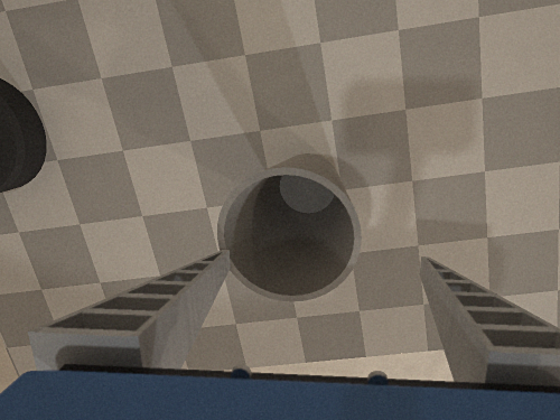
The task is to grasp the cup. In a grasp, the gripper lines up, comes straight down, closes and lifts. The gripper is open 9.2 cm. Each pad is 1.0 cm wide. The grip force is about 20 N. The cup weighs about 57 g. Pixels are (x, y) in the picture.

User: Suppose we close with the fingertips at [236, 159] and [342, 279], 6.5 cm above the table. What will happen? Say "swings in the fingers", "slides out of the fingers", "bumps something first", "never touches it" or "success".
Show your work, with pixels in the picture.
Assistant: Way in: clear.
The fingers overlap it by 2.6 cm from their tips.
Width at the pads: 6.9 cm
Once gripped, the pads press on it head-on.
Weight: about 57 g
Center of mass: [301, 204], 0.4 cm horizontally from the middle of where it's gripped
The pads can hold that.
Answer: success
